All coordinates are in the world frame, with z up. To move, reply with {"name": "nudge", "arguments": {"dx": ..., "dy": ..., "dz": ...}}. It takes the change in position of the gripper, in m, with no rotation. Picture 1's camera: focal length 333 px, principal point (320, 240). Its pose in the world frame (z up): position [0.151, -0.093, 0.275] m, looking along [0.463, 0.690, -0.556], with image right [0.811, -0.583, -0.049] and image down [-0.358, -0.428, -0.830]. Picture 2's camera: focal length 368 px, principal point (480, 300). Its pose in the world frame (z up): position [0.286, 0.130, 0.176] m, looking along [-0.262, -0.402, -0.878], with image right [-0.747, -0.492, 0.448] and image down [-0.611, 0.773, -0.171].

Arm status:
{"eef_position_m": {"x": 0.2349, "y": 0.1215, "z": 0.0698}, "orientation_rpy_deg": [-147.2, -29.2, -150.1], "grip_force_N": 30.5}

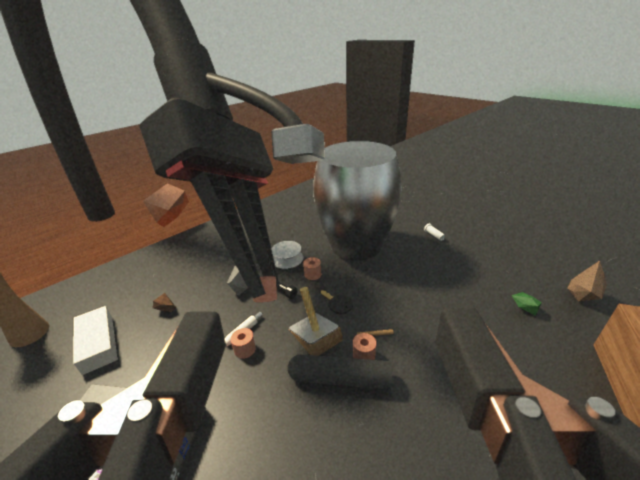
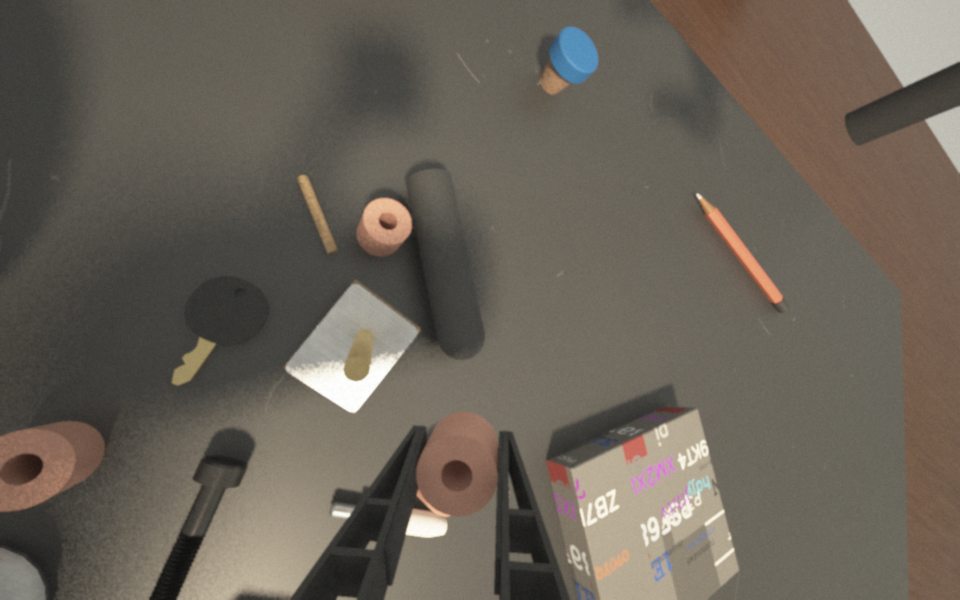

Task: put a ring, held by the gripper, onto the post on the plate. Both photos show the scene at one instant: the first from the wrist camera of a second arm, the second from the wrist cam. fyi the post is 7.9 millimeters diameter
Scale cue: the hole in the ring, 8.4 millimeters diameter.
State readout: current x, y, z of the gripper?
{"x": 0.2349, "y": 0.1215, "z": 0.0698}
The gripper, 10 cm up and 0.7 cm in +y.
{"name": "nudge", "arguments": {"dx": 0.0000, "dy": 0.0070, "dz": 0.1000}}
